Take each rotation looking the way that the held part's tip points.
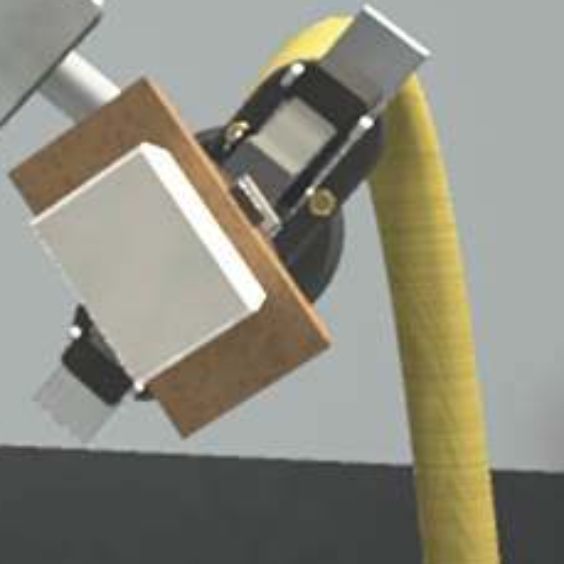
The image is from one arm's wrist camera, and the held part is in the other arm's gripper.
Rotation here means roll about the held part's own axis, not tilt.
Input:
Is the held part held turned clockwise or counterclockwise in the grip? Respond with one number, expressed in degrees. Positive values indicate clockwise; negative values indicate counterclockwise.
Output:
-16

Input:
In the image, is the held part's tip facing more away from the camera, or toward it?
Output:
toward
